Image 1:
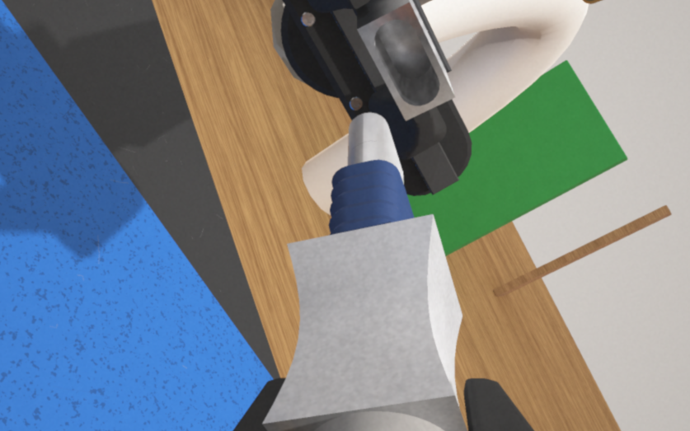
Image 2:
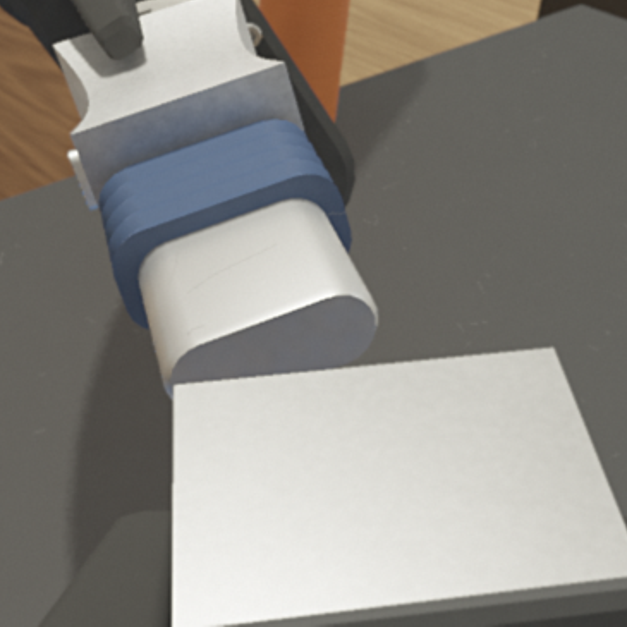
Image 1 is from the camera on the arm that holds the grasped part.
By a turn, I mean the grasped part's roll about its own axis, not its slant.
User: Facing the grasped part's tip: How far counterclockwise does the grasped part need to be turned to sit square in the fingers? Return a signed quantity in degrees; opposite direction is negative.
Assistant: 15.8

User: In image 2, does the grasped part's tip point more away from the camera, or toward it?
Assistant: toward

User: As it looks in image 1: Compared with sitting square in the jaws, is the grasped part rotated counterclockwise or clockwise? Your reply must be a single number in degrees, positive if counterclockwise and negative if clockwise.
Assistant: 15.8
